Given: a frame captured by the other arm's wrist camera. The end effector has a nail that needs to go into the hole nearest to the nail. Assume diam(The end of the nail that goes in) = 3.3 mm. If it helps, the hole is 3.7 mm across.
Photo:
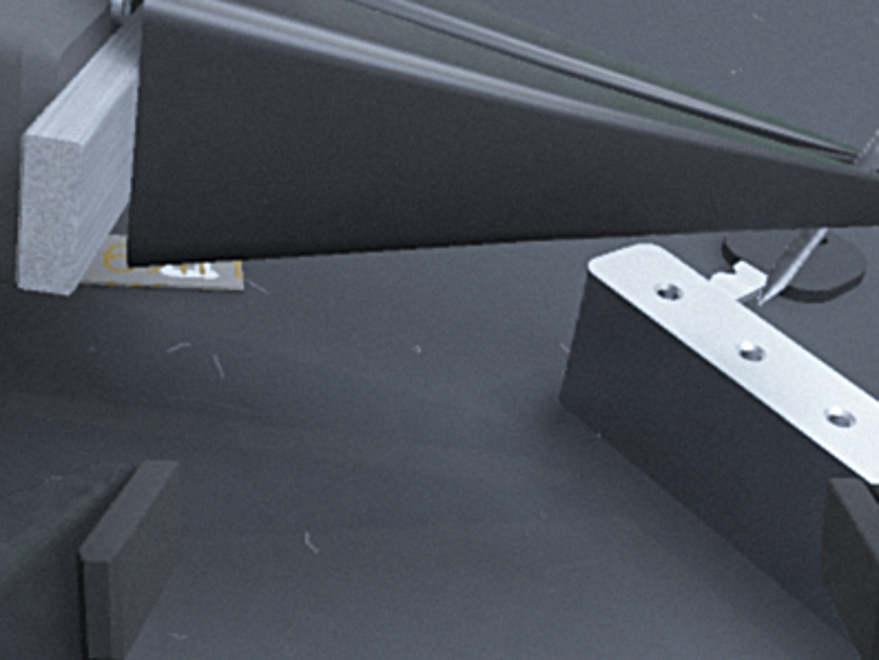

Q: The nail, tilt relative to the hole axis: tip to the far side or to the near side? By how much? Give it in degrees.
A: Near side, 6 degrees

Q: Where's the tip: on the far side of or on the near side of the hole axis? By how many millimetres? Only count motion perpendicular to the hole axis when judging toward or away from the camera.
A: Far side, 0.2 mm

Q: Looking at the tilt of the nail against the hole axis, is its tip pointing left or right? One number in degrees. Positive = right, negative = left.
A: -19

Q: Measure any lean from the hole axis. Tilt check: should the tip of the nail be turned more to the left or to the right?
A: right

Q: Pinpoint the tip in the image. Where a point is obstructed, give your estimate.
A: (758,303)

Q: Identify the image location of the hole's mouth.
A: (750,352)

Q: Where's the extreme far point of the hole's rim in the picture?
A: (752,345)

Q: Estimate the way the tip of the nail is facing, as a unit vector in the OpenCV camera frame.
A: [-0.50, 0.69, 0.52]

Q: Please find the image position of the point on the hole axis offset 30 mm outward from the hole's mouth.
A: (804,181)

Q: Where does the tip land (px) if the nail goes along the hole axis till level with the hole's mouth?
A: (744,349)

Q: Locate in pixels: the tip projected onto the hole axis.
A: (765,306)
